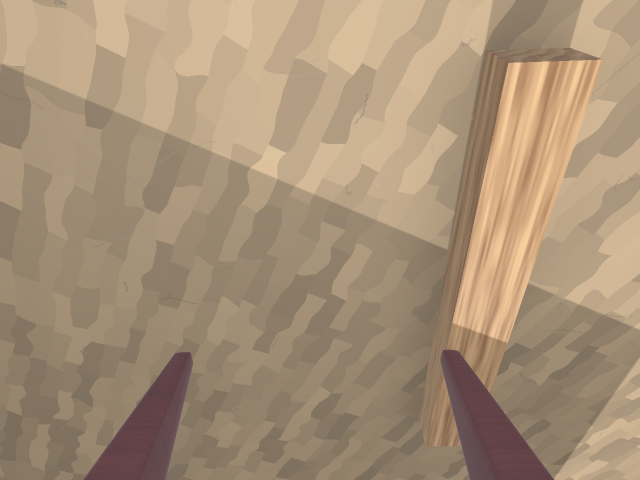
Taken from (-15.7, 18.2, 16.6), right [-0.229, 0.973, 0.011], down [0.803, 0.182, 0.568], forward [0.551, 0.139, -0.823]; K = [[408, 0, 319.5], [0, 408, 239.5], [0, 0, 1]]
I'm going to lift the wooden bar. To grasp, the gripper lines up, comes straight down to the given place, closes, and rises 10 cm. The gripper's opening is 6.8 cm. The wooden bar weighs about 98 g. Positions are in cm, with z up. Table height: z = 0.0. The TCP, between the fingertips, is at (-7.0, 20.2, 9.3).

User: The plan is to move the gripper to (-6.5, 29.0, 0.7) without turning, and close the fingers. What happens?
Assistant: It's held firmly, and lifts cleanly.

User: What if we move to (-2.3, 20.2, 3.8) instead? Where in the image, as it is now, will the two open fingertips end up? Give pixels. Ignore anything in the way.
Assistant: (216, 326) and (368, 325)

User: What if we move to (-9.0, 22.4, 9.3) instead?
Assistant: (283, 316) and (552, 314)
